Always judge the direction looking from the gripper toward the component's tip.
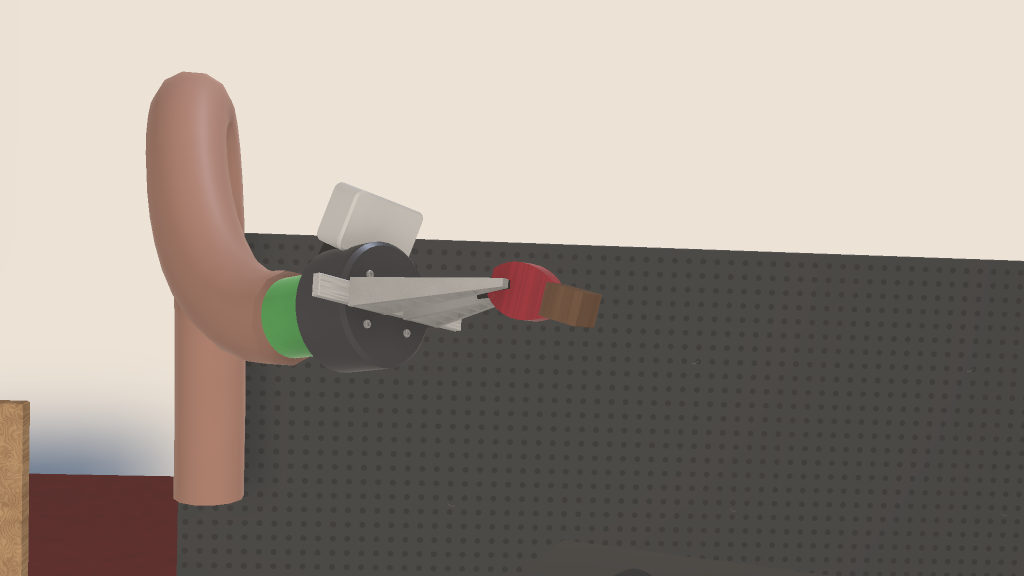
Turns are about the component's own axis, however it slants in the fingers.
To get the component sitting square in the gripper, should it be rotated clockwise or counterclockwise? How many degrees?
Counterclockwise, 6°
